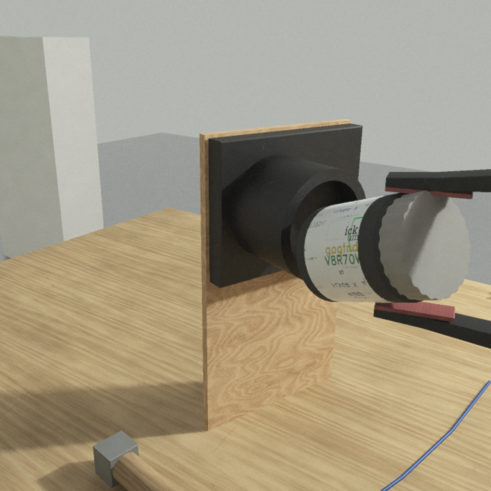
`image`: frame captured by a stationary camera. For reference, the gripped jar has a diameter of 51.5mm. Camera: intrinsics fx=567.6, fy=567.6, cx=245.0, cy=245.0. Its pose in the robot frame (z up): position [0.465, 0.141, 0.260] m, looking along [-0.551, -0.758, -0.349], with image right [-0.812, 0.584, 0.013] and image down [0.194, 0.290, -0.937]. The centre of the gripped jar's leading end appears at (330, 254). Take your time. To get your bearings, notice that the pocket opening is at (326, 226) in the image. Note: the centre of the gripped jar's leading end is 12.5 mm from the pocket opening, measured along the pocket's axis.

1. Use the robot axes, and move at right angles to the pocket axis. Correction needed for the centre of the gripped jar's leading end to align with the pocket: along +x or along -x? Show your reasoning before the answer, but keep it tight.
Move down in the image ≈ -13.1 mm, along [0.45, 0.00, -0.89]
Move farther from the camera ≈ 2.1 mm, along [-0.89, 0.00, -0.45]
x: -13.1 × 0.45 + 2.1 × -0.89 = -7.8 mm
Final answer: -x
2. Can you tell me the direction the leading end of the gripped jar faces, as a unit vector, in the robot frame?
[0.02, -0.93, -0.36]
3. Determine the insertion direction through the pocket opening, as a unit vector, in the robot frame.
[0.00, -1.00, 0.00]
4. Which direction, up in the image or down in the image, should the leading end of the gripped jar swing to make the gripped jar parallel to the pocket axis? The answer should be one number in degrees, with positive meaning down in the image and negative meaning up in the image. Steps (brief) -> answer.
Leading end at (330, 254)
50 mm back along its center line: (404, 247)
If it were straight, that would be at (403, 286)
The difference has a component of 35.5 px up in the image
At about 2.12 px/mm, that's 35.5 / 2.12 = 16.7 mm
Its rear end leans asin(16.7 / 50) = 20° that way, so its leading end points down in the image
Final answer: -20
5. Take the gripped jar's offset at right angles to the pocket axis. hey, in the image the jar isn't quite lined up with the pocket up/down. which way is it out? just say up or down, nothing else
down
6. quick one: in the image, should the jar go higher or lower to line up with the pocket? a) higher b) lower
a
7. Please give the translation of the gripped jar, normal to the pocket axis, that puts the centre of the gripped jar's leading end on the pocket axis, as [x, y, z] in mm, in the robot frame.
[-7.8, 0.0, 10.8]
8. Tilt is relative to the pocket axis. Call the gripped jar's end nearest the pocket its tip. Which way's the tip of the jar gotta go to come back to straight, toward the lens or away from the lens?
Toward
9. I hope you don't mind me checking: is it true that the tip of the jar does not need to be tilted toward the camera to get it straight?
No
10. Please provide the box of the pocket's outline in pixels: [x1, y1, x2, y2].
[290, 180, 359, 270]
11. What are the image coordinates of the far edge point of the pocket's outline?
(354, 238)
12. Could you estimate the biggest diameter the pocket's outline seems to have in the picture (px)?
94 px
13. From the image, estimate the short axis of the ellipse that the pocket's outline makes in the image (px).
64 px
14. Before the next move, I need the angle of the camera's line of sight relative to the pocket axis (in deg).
47°
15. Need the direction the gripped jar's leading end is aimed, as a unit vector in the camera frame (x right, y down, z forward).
[-0.57, 0.07, 0.82]
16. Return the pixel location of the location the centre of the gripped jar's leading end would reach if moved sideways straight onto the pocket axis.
(342, 232)
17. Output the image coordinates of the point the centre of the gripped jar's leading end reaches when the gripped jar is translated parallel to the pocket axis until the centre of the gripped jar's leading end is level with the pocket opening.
(314, 247)
